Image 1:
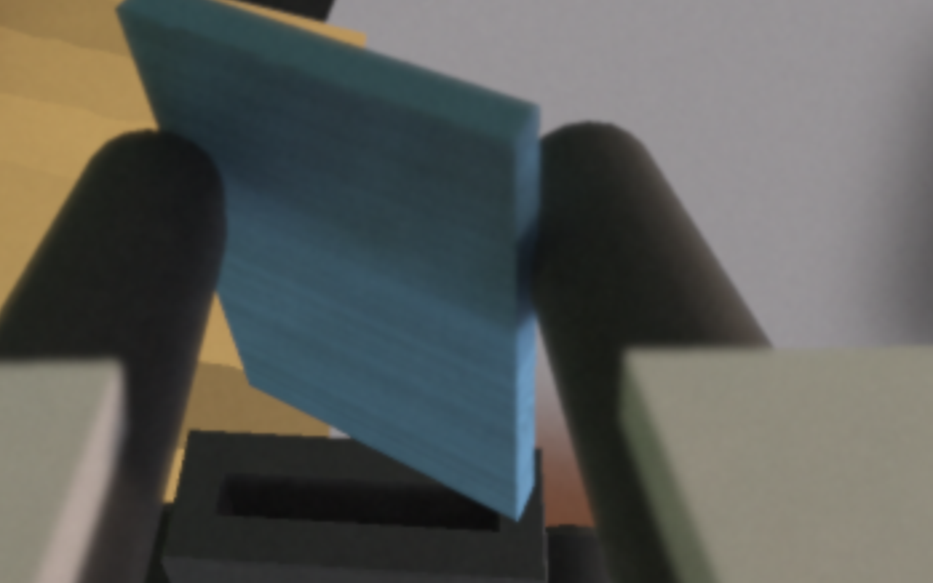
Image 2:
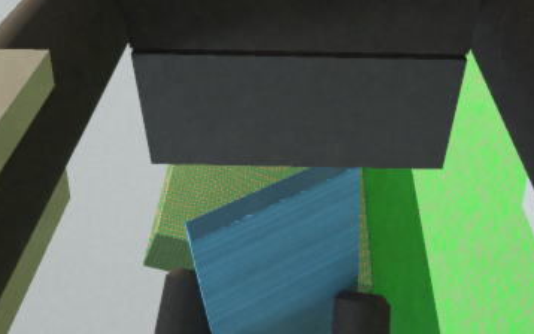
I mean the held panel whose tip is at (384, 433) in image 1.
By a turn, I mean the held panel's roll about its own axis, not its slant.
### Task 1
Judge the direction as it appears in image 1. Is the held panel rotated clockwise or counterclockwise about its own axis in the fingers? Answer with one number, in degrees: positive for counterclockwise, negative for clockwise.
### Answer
-30
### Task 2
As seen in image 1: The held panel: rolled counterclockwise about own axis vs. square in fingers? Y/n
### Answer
no
